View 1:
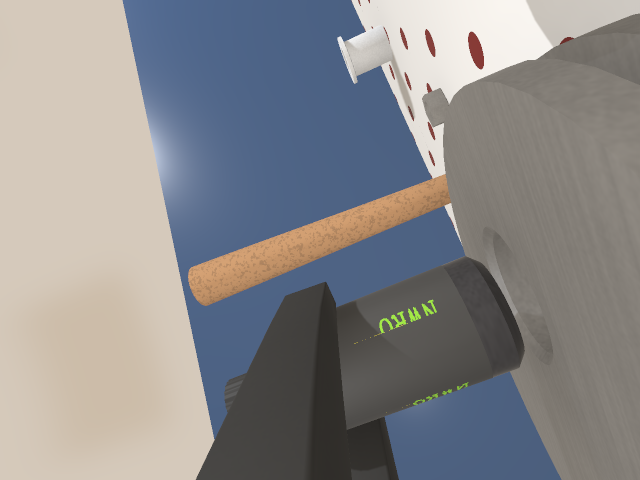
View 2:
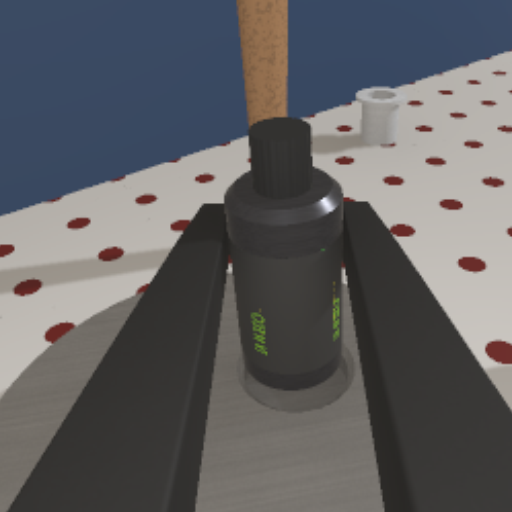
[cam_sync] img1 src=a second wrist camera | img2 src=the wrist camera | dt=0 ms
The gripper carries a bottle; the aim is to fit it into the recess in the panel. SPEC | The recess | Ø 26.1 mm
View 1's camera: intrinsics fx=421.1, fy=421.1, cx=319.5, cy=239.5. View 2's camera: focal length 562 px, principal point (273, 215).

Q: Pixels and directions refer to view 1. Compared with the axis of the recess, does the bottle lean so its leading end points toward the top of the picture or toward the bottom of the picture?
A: up

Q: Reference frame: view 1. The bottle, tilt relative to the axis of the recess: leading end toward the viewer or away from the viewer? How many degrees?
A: 0°
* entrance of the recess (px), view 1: (513, 293)
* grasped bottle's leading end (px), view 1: (498, 306)
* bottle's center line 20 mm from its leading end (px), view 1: (406, 342)
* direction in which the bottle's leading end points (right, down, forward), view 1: [0.91, -0.39, -0.14]
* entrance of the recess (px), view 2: (295, 365)
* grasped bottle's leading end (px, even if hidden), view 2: (292, 357)
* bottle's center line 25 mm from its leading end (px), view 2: (287, 275)
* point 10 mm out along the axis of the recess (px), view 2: (294, 334)
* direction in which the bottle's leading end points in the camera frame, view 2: [0.06, 0.86, 0.51]
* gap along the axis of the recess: 3.9 mm
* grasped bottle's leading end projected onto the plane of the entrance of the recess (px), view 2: (292, 369)
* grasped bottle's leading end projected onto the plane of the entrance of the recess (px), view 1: (518, 300)

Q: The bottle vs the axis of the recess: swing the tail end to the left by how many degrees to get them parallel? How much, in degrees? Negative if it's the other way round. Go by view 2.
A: -1
